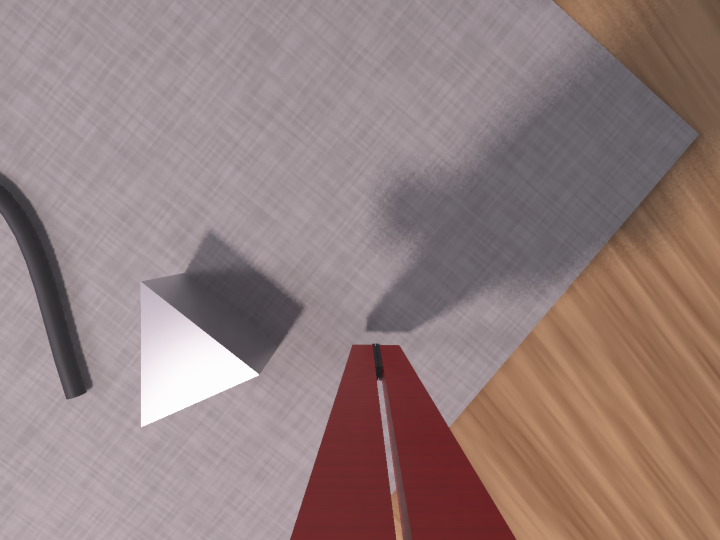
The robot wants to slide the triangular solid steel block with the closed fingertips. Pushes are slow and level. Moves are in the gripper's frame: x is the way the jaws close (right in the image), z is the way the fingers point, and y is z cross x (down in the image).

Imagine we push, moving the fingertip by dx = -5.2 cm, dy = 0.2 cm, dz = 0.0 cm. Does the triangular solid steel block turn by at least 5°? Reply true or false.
true

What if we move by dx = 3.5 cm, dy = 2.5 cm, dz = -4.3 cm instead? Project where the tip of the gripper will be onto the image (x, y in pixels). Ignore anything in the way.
(500, 496)

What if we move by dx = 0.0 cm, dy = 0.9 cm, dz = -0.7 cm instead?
(375, 380)
